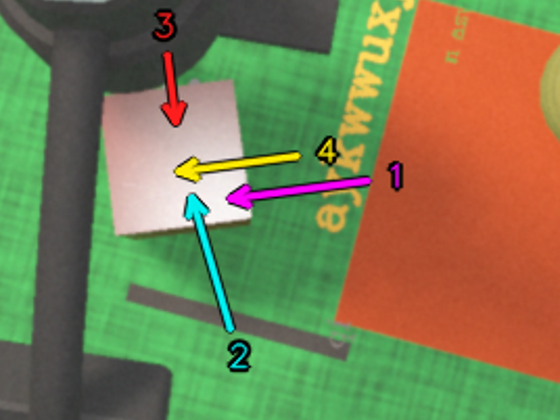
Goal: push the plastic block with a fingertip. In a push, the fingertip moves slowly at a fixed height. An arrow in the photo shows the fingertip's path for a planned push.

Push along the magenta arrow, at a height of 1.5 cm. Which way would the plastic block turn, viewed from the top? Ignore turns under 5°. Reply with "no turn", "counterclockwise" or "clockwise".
clockwise
